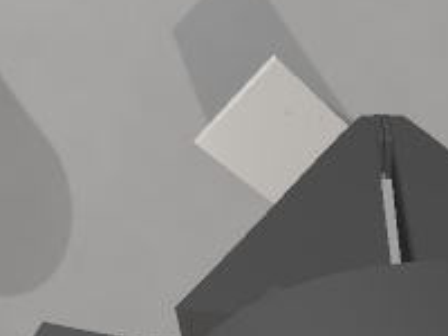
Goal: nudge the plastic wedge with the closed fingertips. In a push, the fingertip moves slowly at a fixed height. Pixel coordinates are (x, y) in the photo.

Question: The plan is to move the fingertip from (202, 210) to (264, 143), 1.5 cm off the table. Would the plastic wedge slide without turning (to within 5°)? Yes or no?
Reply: Yes
